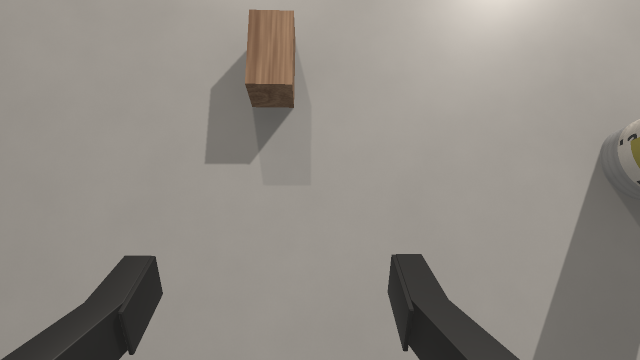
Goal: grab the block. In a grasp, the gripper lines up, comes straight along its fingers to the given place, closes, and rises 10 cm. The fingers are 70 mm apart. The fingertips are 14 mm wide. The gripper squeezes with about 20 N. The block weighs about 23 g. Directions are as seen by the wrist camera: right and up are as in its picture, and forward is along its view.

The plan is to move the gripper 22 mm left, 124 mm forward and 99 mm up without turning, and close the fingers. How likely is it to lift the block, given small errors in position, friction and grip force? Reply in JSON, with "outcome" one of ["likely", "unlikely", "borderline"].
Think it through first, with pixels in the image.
Open fingertips: [204, 66] and [318, 67]
Their height above the table: 11 mm
Way in: clear.
The fingers overlap it by 29 mm from their tips.
Width at the pads: 26 mm
Once gripped, the pads press on it head-on.
Weight: about 23 g
Center of mass: [272, 60]
The pads can hold that.
Answer: {"outcome": "likely"}

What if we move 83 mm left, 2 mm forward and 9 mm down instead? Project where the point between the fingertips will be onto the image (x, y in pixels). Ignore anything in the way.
[9, 299]

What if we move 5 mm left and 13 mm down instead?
[259, 315]
